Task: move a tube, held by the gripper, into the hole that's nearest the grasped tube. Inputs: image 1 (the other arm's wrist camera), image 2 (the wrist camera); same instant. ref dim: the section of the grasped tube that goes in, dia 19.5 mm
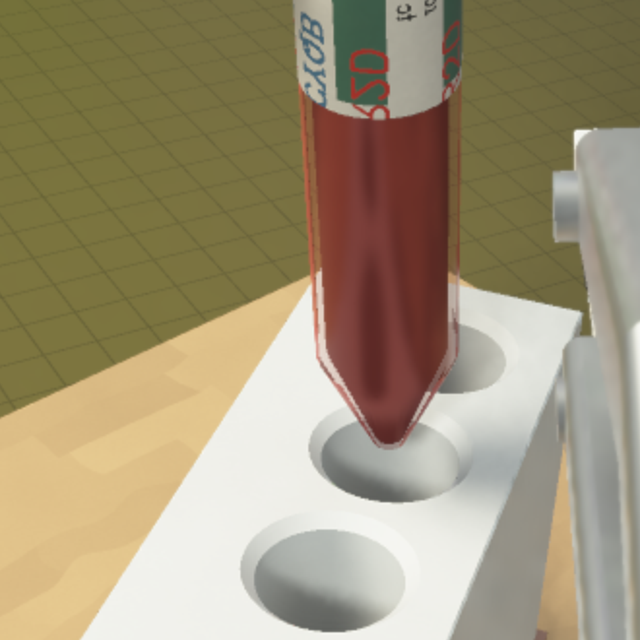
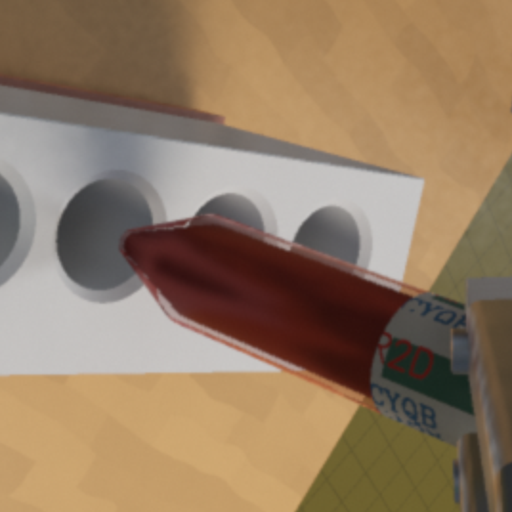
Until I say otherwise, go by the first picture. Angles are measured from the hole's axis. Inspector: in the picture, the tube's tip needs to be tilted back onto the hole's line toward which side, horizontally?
Left

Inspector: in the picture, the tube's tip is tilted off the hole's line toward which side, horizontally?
Right

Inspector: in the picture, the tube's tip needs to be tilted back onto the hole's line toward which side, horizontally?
Left

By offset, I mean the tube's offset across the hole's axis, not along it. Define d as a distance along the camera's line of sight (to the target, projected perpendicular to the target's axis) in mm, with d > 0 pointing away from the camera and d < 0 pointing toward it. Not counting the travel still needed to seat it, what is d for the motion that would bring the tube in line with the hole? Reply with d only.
1.4

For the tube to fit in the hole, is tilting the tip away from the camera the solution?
No
